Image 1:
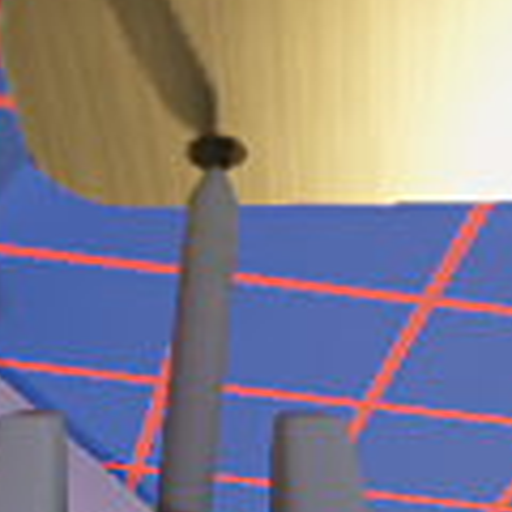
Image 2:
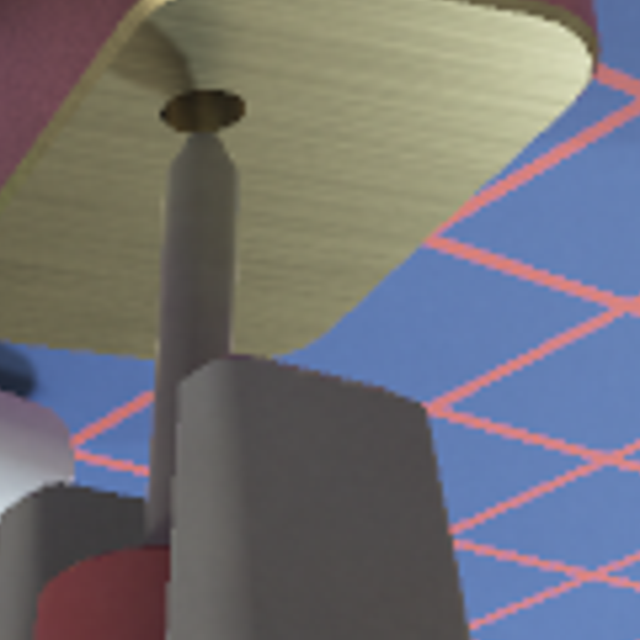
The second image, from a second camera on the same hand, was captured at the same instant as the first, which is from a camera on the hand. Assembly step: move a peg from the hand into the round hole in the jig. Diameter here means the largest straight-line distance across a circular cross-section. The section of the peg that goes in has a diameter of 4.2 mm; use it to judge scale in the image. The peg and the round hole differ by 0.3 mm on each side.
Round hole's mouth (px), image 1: [215, 153]
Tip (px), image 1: [215, 174]
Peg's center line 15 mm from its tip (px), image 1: [197, 361]
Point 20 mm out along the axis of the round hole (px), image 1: [205, 386]
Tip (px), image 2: [204, 141]
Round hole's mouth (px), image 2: [203, 111]
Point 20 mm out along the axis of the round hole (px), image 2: [231, 435]
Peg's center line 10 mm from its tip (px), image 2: [197, 289]
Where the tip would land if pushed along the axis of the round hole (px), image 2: [201, 112]
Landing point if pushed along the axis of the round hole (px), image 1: [216, 153]
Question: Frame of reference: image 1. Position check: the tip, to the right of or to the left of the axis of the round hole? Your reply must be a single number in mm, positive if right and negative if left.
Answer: 0.1
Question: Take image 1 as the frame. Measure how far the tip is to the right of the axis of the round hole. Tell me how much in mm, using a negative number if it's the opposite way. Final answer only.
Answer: 0.1
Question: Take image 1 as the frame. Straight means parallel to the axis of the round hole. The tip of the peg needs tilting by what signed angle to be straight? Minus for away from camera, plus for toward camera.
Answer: -9°
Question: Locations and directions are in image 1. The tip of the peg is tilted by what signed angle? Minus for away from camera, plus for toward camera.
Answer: +9°
